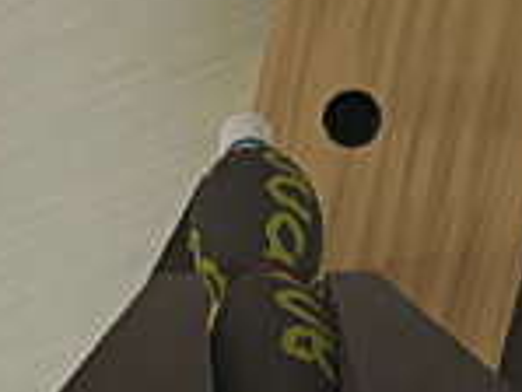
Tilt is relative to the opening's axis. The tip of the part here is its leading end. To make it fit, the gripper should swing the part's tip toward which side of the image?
Right
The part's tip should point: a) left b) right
b
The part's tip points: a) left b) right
a
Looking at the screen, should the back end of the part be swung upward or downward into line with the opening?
upward
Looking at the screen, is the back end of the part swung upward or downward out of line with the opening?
downward
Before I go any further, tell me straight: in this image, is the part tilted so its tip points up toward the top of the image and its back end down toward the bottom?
Yes
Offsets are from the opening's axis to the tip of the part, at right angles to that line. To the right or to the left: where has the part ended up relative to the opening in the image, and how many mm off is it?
To the left, 10.8 mm
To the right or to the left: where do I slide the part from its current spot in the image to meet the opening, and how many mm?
To the right, 10.8 mm
